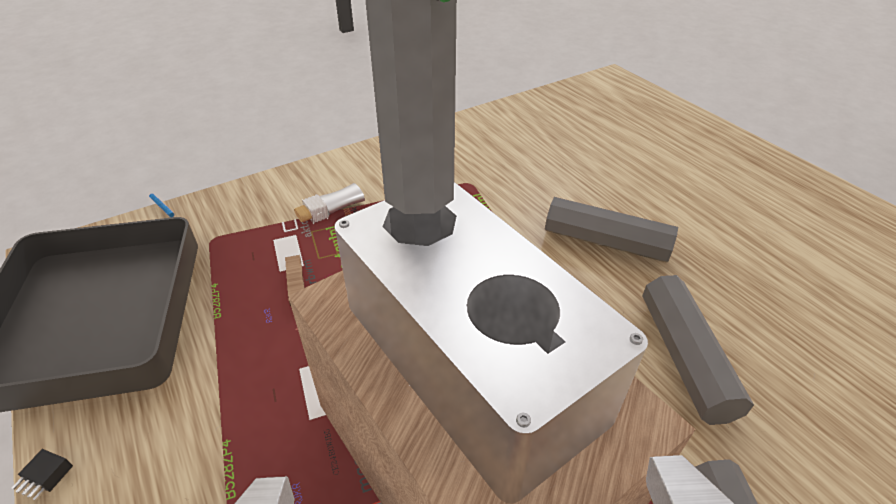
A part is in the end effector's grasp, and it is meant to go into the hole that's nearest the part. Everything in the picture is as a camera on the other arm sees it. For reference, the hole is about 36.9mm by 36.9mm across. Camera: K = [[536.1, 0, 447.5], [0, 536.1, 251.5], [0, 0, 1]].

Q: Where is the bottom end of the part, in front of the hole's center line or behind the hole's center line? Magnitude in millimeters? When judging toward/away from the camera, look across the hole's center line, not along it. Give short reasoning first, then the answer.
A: Tip at (419,192), hole at (420,221)
Gap along the axis ≈ 13.7 mm
Pushed straight in, it lands at (420,213)
Its miss has a component of 8.1 px away from the viewer
Scale that way ≈ 1.2 px/mm
Offset = 8.1 / 1.2 = 6.8 mm
Final answer: behind, 6.8 mm

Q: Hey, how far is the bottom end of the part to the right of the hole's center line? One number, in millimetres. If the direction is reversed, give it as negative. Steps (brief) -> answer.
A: Tip at (419,192), hole at (420,221)
Gap along the axis ≈ 13.7 mm
Pushed straight in, it lands at (420,213)
Its miss has a component of 0.5 px to the right
Scale that way ≈ 1.9 px/mm
Offset = 0.5 / 1.9 = 0.3 mm
Final answer: +0.3
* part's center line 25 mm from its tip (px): (417,150)
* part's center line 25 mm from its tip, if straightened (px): (417,150)
